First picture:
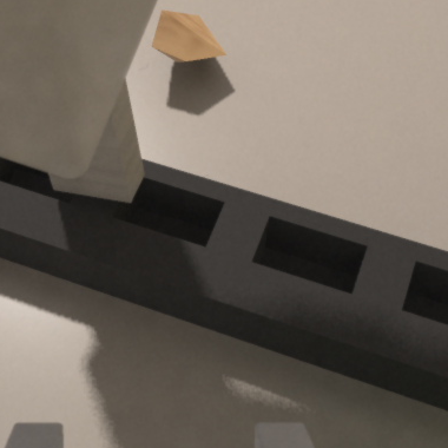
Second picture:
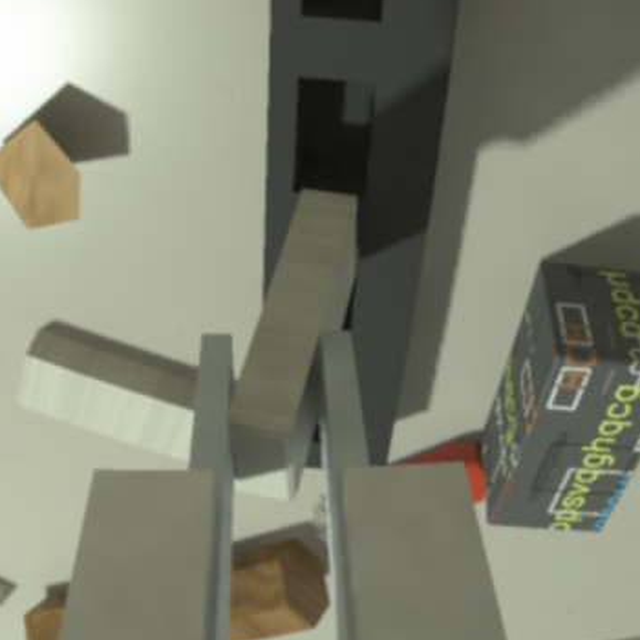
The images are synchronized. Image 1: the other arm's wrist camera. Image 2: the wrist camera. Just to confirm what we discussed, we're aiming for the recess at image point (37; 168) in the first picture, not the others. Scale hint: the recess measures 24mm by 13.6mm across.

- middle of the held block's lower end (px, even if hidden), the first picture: (99, 184)
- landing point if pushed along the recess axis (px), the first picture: (100, 191)
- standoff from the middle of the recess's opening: 3 mm
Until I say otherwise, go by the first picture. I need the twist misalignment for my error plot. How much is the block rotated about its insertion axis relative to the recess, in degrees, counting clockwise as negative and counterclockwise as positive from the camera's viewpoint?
3°
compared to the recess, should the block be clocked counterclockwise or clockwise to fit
clockwise
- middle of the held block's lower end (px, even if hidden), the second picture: (330, 229)
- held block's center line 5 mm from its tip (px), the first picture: (96, 169)
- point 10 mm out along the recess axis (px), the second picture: (317, 324)
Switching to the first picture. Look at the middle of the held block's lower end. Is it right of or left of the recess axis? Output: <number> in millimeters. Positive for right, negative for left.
14
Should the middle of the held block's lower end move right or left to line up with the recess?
left
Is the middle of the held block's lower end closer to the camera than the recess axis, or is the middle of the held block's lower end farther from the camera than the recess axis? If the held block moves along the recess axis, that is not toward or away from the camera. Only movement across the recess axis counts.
closer
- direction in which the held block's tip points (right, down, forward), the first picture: [0.13, 0.65, 0.75]
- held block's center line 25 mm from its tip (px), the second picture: (300, 333)
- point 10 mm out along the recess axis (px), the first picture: (31, 144)
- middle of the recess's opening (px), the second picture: (321, 291)
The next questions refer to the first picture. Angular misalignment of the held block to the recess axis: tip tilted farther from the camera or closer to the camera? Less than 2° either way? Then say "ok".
closer
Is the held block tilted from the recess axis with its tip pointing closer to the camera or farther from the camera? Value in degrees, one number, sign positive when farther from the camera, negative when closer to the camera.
-11
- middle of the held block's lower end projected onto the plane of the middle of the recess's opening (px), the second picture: (331, 220)
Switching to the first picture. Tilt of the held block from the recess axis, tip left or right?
right
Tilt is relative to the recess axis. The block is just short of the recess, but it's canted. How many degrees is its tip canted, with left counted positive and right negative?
-3°
